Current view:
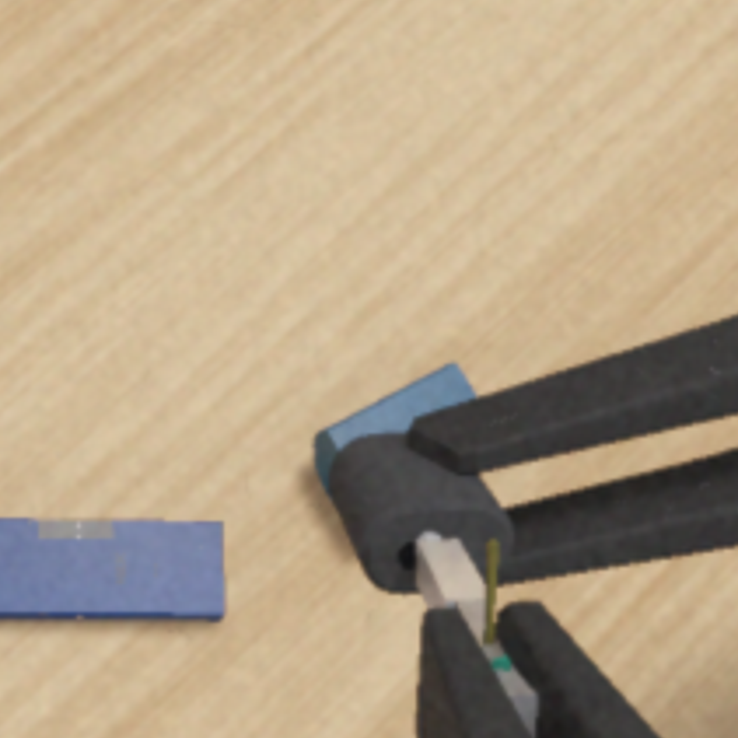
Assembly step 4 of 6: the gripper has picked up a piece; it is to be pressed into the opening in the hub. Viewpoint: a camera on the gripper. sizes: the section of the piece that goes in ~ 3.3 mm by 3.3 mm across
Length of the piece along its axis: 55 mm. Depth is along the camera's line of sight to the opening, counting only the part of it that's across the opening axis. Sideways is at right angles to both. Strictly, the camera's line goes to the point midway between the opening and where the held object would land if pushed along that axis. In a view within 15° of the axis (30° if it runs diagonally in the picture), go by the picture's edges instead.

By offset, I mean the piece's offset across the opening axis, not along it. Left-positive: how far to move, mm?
2.4 mm
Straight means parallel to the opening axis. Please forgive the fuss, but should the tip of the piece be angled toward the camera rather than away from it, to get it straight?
Yes
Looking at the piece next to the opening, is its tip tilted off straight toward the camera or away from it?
Its tip is tilted off away from the camera.
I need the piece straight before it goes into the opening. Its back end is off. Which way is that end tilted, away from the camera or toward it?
Toward the camera.
